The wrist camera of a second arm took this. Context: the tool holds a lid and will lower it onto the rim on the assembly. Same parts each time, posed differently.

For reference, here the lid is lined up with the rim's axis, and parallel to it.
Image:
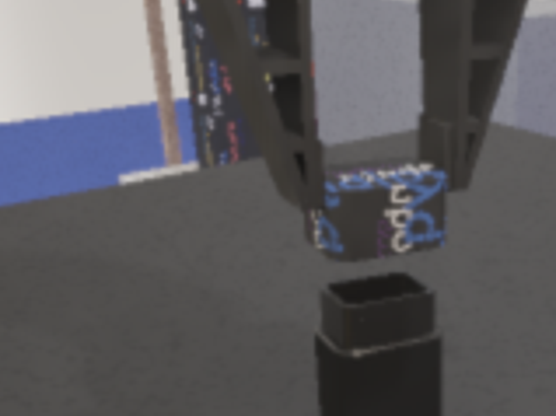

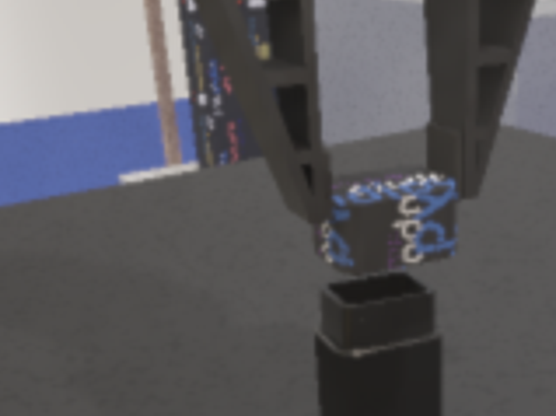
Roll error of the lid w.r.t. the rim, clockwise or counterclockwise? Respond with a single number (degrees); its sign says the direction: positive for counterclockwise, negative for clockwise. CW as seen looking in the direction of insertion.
0
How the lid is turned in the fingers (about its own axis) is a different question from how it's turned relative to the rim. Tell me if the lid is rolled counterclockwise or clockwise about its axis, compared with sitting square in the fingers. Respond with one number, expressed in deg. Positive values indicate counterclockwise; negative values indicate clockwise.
0
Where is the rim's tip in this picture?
[376, 287]
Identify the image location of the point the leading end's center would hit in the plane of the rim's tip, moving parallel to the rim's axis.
[386, 294]
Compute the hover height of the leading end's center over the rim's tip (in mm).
11.1 mm

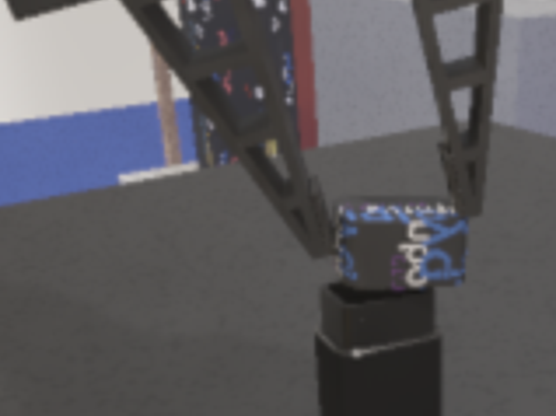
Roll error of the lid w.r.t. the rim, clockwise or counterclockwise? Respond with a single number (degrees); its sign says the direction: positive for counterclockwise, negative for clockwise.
-12
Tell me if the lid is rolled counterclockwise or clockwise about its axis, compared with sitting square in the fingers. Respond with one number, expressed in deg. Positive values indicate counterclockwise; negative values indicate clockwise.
11
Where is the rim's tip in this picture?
[376, 287]
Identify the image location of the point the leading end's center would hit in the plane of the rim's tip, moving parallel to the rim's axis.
[398, 282]
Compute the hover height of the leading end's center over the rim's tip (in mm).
2.6 mm

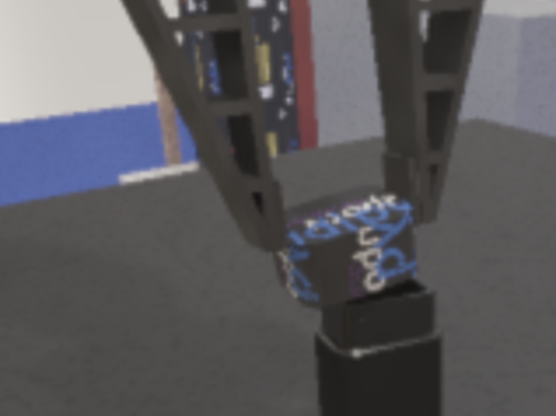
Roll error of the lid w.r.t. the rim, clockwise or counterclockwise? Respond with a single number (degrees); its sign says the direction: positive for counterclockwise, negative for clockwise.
3
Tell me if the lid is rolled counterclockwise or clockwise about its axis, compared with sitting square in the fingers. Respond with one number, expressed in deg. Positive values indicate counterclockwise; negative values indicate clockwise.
3
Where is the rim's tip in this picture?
[376, 287]
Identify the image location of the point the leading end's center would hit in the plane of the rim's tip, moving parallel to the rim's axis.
[349, 292]
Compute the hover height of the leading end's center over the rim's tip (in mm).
4.2 mm

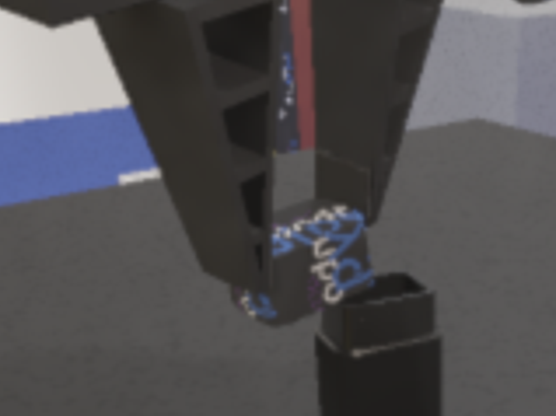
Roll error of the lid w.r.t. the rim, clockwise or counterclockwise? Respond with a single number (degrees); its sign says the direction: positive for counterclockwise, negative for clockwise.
10
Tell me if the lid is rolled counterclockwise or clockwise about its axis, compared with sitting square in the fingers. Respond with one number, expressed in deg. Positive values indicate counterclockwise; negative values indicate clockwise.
-20
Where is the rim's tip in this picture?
[376, 287]
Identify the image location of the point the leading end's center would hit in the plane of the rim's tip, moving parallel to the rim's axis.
[304, 301]
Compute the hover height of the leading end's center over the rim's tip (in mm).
2.6 mm

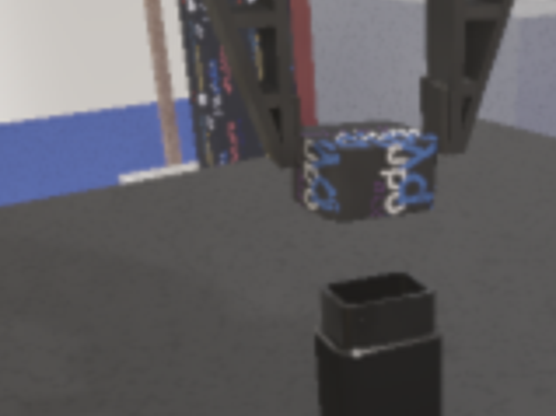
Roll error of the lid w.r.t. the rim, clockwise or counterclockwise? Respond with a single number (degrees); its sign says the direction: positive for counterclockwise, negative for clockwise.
8
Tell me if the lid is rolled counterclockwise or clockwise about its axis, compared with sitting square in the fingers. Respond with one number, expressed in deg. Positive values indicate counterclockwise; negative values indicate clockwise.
15
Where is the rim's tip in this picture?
[376, 287]
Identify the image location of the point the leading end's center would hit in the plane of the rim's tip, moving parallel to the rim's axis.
[366, 281]
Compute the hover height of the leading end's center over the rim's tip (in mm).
20.4 mm

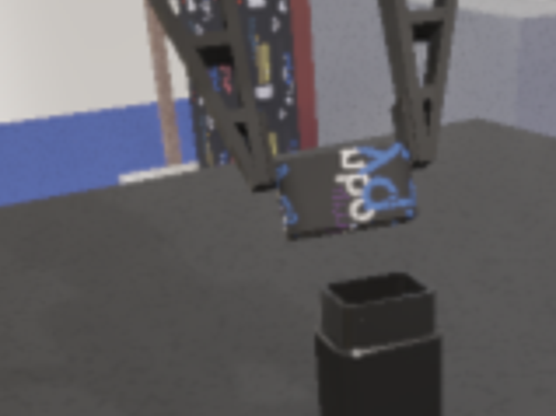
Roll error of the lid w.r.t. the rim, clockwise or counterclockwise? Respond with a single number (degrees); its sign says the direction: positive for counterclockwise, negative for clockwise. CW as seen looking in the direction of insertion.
-14
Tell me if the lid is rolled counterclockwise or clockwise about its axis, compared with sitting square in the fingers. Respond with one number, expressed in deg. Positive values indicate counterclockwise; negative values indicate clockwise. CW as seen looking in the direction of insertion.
0
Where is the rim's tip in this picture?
[376, 287]
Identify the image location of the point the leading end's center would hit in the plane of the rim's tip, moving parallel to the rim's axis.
[354, 294]
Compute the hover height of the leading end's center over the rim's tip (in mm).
16.7 mm

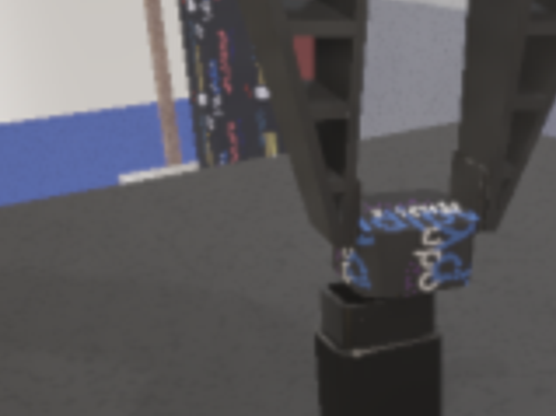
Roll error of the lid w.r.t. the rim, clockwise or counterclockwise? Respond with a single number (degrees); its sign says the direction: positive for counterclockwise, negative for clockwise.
0
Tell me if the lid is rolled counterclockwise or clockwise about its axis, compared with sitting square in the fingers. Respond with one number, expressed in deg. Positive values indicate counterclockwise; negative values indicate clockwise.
0
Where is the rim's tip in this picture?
[376, 287]
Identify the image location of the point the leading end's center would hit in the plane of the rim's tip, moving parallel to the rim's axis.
[400, 290]
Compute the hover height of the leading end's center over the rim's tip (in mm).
4.6 mm
